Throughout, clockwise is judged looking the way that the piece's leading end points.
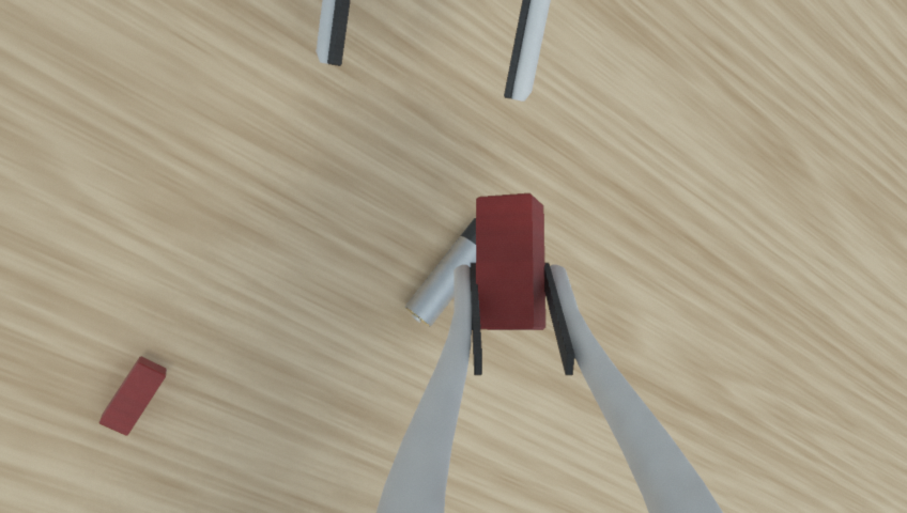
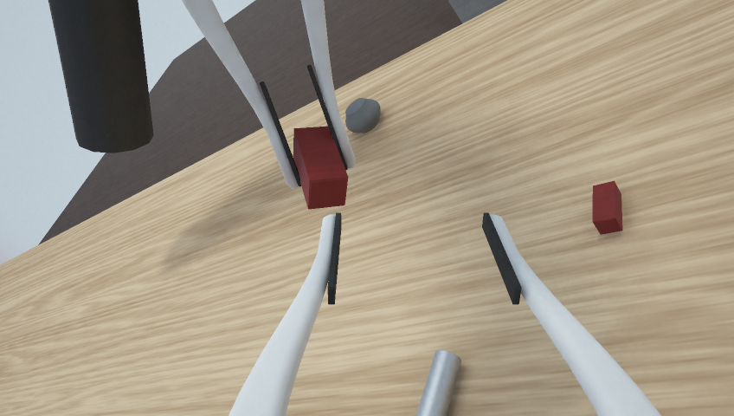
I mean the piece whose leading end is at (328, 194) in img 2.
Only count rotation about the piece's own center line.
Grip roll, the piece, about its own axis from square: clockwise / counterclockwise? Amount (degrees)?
counterclockwise, 19 deg
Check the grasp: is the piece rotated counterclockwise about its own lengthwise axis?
yes
